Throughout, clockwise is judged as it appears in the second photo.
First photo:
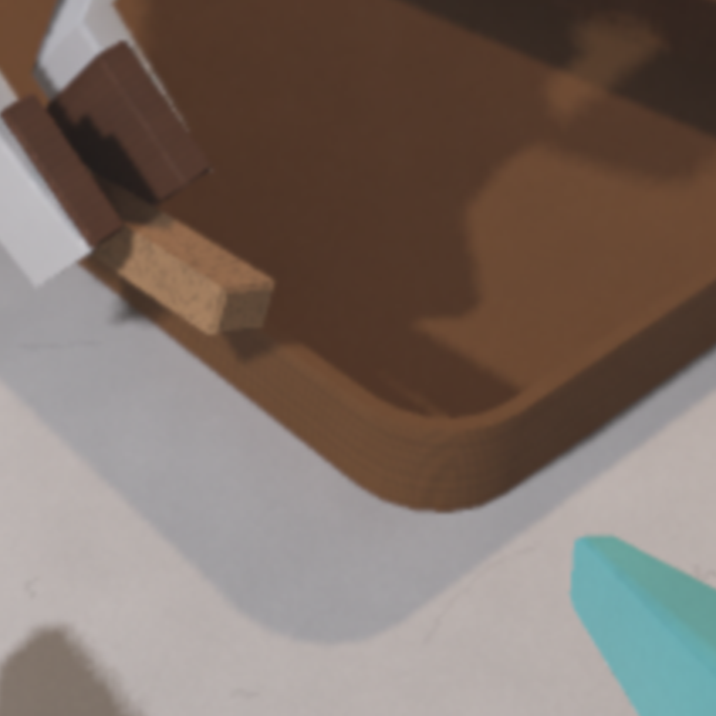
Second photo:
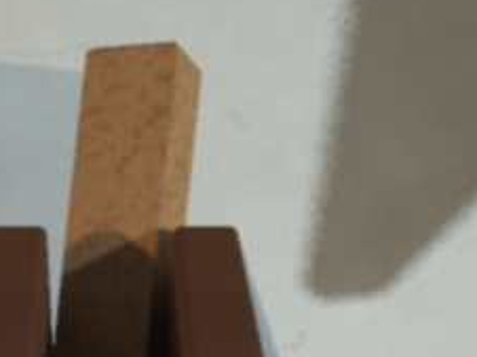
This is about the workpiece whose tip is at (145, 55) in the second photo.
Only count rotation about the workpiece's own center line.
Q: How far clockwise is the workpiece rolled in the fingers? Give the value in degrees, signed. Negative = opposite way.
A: -25
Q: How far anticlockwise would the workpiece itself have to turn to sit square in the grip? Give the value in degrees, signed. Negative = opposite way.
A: -25
